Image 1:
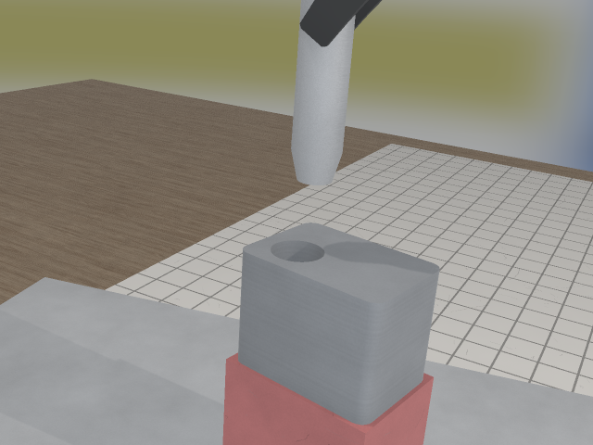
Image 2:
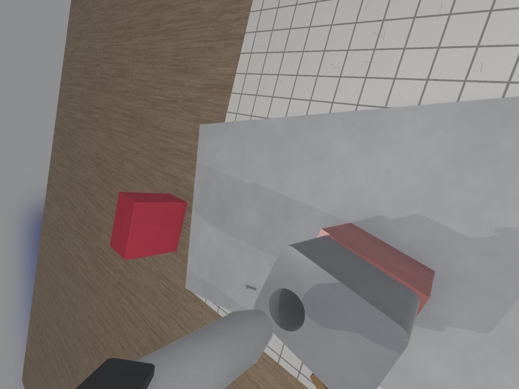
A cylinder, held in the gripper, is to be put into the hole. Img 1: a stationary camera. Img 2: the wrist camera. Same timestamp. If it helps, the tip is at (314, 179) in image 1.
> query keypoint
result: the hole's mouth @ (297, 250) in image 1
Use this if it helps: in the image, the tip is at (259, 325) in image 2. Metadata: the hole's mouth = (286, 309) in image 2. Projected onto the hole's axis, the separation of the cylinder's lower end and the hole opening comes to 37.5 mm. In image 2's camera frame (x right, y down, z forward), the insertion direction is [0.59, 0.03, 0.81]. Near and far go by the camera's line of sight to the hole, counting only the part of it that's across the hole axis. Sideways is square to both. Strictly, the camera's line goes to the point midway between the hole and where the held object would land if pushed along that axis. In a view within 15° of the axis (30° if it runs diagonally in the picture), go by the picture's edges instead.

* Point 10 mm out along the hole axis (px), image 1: (298, 232)
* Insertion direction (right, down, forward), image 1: [-0.07, 0.93, 0.35]
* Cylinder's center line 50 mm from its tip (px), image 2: (184, 374)
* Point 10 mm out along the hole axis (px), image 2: (278, 314)
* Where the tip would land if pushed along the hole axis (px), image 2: (292, 304)
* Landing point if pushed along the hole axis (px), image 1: (308, 248)
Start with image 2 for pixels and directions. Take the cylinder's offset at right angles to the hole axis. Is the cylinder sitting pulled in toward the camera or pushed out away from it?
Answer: Pulled in toward the camera, 7.0 mm.
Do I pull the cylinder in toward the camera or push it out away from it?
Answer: Push it out away from the camera, 7.0 mm.
